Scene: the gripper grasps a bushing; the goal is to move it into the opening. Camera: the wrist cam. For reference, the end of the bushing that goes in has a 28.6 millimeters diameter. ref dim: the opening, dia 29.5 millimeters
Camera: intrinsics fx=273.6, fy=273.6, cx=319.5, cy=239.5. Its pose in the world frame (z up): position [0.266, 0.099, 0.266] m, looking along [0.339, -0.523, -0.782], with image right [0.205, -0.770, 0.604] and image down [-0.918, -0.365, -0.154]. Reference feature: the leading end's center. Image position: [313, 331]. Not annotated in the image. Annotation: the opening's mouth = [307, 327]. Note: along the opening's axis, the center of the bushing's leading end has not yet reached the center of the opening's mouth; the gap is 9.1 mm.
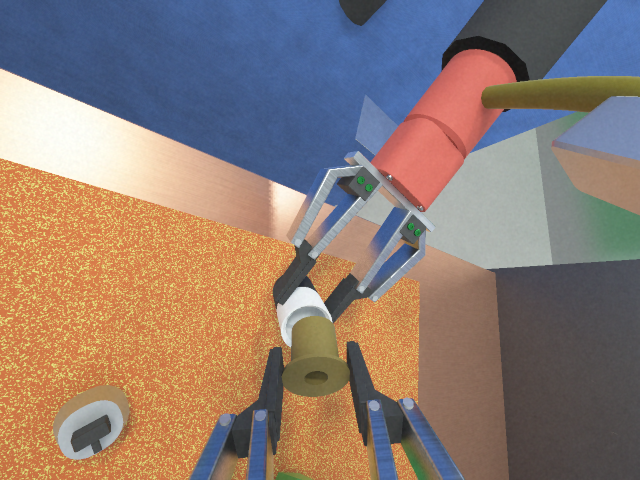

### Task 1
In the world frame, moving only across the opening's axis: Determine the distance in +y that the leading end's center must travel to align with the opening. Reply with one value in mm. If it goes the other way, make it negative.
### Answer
0.4
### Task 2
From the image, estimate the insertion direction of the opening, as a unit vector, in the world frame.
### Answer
[0.50, -0.20, -0.85]
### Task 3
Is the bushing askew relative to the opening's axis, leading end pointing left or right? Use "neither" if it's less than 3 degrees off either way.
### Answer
right
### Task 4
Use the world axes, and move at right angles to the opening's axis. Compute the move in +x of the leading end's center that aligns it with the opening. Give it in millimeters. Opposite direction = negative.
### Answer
-3.0
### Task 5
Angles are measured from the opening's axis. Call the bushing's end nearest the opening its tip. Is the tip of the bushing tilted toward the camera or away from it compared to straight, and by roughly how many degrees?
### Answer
Toward the camera, 13°
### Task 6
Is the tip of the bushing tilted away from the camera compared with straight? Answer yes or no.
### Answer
no
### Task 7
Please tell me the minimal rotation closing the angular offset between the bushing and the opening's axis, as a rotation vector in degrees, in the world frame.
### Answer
[2, 20, -3]
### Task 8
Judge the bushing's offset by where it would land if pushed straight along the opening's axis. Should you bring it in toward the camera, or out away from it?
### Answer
Out away from it
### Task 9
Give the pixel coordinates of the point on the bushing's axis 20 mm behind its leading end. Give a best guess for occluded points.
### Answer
[315, 358]
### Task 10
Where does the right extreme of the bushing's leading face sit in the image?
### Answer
[334, 326]
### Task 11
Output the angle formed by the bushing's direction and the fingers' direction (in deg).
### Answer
12
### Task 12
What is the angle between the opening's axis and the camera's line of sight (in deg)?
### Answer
35
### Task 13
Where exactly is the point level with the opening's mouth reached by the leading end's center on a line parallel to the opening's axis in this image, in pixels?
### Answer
[310, 323]
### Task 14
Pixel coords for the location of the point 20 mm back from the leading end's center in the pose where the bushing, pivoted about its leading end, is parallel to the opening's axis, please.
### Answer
[321, 350]
